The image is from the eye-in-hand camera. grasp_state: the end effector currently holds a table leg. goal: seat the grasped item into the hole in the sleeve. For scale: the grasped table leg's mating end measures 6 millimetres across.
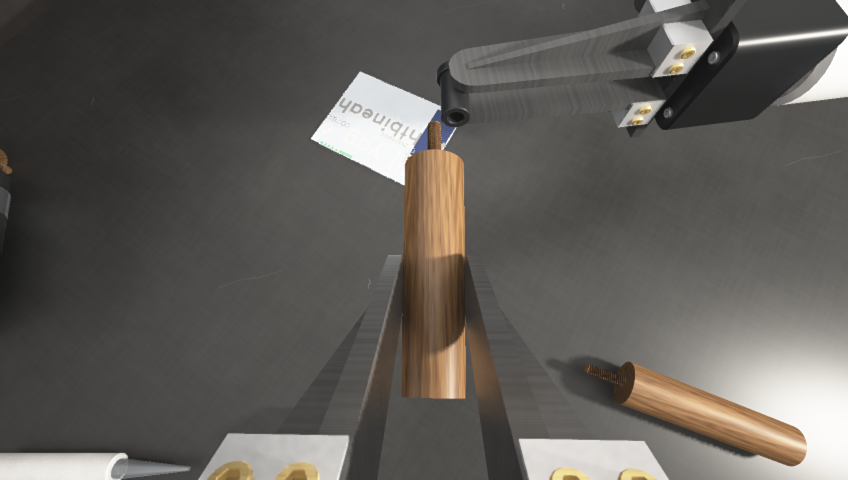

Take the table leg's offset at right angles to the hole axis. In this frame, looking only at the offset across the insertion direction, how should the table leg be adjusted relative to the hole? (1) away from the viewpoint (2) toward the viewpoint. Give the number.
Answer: 1
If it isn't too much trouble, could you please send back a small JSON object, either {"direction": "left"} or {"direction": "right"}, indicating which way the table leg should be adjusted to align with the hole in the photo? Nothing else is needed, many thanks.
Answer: {"direction": "right"}
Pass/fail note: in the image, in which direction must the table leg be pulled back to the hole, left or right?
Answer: Right
